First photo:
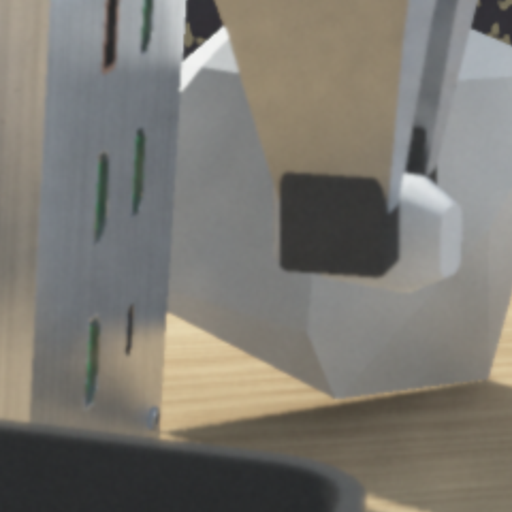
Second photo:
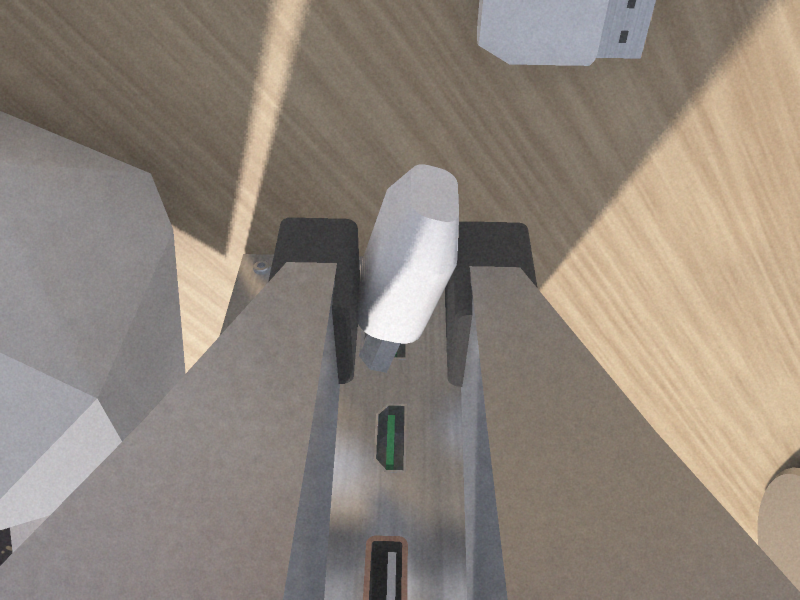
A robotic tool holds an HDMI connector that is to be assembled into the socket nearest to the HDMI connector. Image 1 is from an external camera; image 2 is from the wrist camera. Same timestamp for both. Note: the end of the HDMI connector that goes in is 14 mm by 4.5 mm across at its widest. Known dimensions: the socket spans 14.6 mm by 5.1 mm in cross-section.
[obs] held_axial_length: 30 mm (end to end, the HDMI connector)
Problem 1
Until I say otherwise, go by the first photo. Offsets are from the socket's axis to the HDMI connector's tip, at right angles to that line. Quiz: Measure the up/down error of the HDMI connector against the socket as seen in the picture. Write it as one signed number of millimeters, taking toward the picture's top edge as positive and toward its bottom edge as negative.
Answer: +1.5 mm
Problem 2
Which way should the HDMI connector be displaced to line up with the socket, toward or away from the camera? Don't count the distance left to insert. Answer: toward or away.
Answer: toward
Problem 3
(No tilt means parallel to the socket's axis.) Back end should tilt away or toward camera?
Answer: away
